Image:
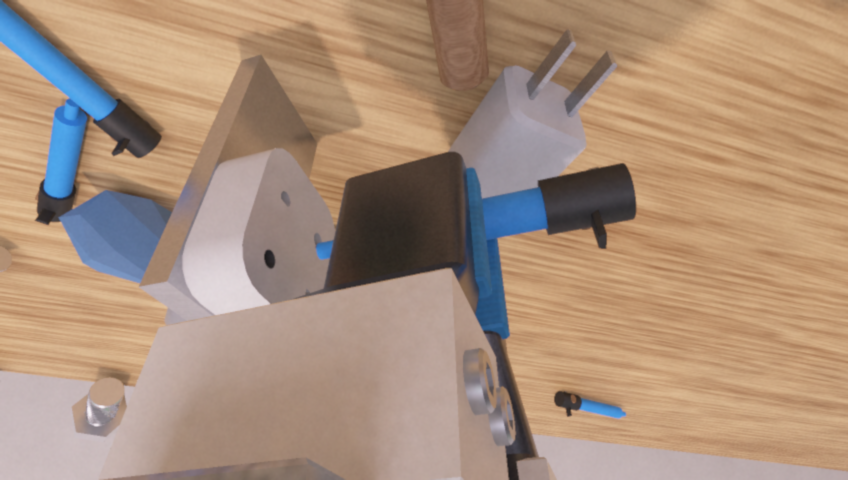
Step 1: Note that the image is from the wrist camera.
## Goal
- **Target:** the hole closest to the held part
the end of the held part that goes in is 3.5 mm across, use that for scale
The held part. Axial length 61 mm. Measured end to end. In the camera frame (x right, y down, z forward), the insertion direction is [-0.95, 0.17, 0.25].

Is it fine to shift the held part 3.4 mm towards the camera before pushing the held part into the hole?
Not yet. Tilt the held part's back end 4 deg towards the camera, pivoting on its tip. Then make that move, and slide it straight in.
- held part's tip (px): (319, 251)
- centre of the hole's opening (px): (269, 259)
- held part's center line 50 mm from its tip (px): (566, 203)
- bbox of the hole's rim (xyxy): [263, 249, 275, 268]
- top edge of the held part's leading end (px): (318, 242)
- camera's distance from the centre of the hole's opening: 10.3 cm
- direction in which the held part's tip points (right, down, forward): [-0.97, 0.19, 0.18]
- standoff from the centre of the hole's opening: 9.6 mm
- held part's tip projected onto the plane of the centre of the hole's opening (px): (279, 258)
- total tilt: 4 deg
